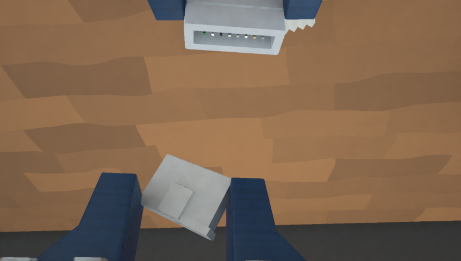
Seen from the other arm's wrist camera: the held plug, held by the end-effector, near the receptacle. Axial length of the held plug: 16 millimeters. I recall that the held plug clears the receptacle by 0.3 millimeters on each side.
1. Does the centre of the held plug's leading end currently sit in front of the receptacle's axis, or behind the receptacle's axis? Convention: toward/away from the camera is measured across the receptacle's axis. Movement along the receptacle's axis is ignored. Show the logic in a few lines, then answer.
Leading end at (201, 168), receptacle at (233, 40)
Gap along the axis ≈ 34.8 mm
Pushed straight in, it lands at (206, 70)
Its miss has a component of 31.7 px away from the viewer
Scale that way ≈ 1.99 px/mm
Offset = 31.7 / 1.99 = 15.9 mm
Answer: Behind
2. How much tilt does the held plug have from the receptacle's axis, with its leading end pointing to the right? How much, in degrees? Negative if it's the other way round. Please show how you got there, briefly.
Leading end at (201, 168)
10 mm back along its center line: (184, 199)
If it were straight, that would be at (199, 203)
The difference has a component of 15.7 px to the left
At about 3.58 px/mm, that's 15.7 / 3.58 = 4.4 mm
Its rear end leans asin(4.4 / 10) = 26° that way, so its leading end points to the right
Answer: 26
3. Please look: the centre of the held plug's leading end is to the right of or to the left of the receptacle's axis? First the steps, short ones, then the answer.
Leading end at (201, 168), receptacle at (233, 40)
Gap along the axis ≈ 34.8 mm
Pushed straight in, it lands at (206, 70)
Its miss has a component of 25.9 px to the left
Scale that way ≈ 3.16 px/mm
Offset = 25.9 / 3.16 = 8.2 mm
Answer: Left
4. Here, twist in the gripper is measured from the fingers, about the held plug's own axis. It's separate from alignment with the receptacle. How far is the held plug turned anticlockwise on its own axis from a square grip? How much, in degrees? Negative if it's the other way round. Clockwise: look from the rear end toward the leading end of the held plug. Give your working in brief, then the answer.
Across its leading end, its midline runs from (170, 157) to (235, 182)
Square in the fingers, that would run from (167, 151) to (236, 187)
So it's rolled about 21° anticlockwise
Answer: 21
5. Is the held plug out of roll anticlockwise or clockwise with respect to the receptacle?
Anticlockwise
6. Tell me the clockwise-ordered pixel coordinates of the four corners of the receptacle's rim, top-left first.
(193, 30), (275, 36), (271, 49), (193, 43)
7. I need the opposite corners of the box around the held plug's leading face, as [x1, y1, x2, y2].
[167, 153, 237, 185]
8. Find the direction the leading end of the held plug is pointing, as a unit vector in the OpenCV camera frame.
[0.45, -0.80, 0.40]
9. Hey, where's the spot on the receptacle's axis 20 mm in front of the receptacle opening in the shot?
(233, 98)
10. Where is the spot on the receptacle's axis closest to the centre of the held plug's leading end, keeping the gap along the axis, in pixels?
(232, 149)
